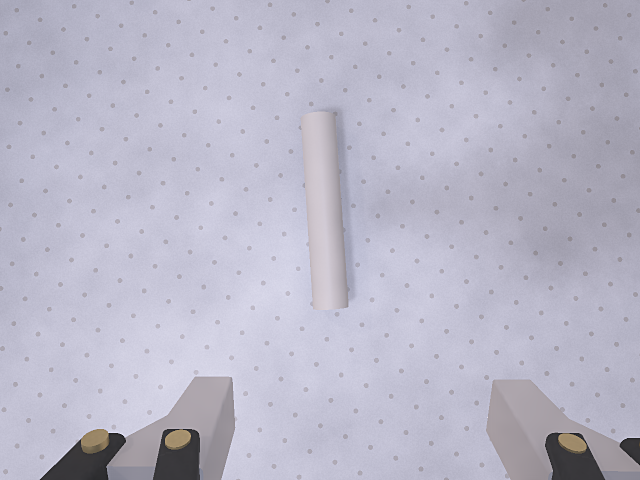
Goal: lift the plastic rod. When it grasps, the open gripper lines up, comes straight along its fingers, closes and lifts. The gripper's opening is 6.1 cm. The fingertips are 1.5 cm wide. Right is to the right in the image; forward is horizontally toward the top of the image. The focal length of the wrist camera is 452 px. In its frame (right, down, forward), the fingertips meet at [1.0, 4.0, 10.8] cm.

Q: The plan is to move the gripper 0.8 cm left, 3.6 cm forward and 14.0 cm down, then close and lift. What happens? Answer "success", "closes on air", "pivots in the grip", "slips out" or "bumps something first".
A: success
